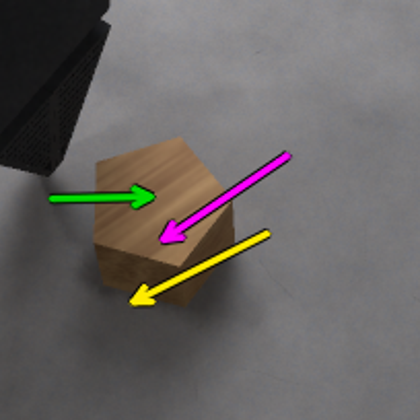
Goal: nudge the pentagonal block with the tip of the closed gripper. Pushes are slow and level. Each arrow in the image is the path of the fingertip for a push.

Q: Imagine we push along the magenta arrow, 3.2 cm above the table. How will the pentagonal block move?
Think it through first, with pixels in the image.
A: The push goes from (286, 156) to (163, 239).
In the image, it goes mostly left.
The center of mass is at (159, 223). Projected to the push's height, it's at (158, 211).
The push's line passes below the center of mass.
Pushing left, below the center of mass, turns it clockwise.
Answer: It slides, and turns clockwise by about 35° (seen from above).
